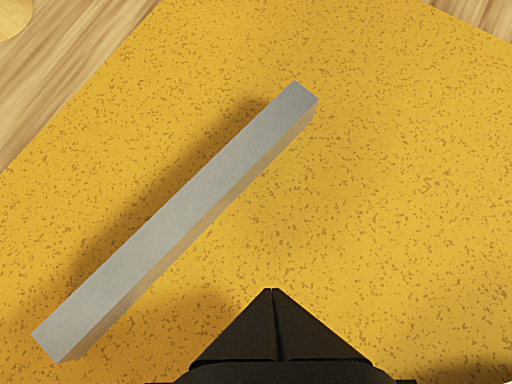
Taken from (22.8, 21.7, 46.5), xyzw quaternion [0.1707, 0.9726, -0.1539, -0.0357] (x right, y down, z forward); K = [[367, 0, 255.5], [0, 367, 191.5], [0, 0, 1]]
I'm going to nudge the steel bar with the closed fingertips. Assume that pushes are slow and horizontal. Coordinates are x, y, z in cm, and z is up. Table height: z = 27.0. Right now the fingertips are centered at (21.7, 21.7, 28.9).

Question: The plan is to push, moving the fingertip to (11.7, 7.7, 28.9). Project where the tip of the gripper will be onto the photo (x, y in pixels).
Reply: (343, 16)

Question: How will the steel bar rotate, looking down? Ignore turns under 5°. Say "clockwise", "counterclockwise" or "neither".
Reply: neither
